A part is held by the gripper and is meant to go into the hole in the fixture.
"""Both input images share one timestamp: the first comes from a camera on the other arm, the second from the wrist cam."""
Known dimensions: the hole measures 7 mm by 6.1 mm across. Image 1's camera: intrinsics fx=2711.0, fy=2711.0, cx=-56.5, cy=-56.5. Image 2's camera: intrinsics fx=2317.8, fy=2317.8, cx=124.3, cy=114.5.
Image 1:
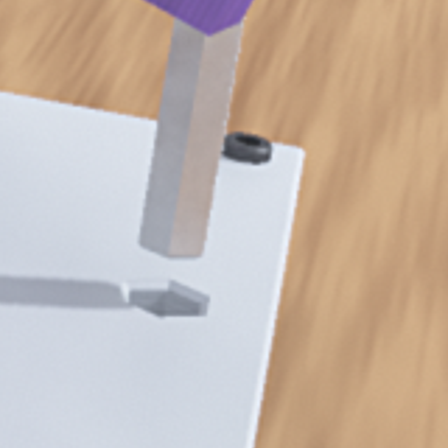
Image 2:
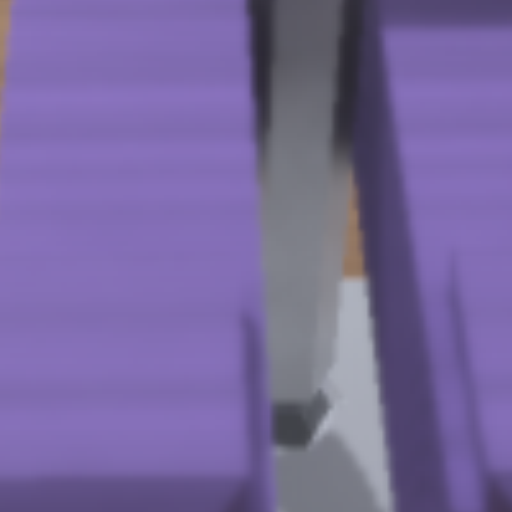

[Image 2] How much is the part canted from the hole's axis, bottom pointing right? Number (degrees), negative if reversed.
0
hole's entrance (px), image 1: (164, 297)
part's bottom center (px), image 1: (171, 247)
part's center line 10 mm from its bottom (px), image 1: (190, 134)
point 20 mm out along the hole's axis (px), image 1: (202, 72)
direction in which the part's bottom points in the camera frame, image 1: [-0.13, 0.95, 0.28]
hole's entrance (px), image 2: (277, 400)
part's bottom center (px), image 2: (283, 366)
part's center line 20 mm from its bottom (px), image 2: (293, 188)
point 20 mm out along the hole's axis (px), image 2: (284, 232)
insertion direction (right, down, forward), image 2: [0.03, 0.58, 0.82]
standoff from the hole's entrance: 5 mm
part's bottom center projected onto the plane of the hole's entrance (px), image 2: (281, 402)
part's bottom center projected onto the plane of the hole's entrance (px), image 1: (162, 298)
